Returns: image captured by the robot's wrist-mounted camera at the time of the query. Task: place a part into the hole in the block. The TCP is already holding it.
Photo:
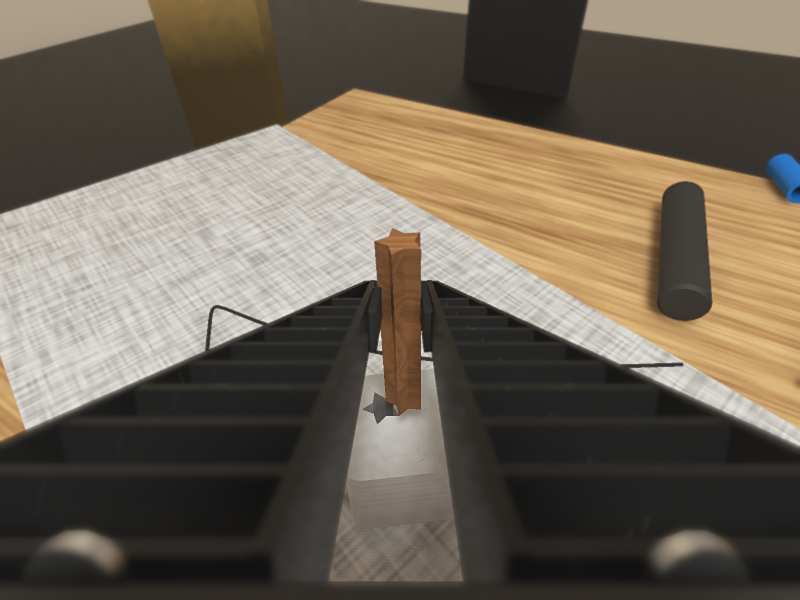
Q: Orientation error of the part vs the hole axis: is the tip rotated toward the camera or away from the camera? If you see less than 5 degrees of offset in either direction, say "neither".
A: neither
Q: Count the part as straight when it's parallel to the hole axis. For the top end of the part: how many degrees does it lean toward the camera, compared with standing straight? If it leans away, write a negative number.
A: -3°
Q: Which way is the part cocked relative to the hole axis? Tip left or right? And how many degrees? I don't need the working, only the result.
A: Right, 1 degree
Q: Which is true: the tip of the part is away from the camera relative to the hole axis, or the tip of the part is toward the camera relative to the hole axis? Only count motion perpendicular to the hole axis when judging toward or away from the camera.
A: Toward
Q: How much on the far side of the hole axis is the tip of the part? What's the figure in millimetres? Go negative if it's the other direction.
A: -6
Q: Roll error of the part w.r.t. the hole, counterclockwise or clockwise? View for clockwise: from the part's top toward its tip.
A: Clockwise
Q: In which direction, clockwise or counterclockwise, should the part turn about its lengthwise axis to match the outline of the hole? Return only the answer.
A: Counterclockwise
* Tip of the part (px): x=405, y=400
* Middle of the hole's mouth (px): x=382, y=407
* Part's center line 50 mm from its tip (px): x=401, y=295
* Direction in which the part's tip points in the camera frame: [0.02, 0.77, 0.64]
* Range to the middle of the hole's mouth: 19.1 cm
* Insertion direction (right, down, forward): [0.01, 0.74, 0.68]
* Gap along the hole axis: 13 mm
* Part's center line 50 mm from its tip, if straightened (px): x=403, y=300
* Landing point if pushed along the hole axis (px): x=405, y=419
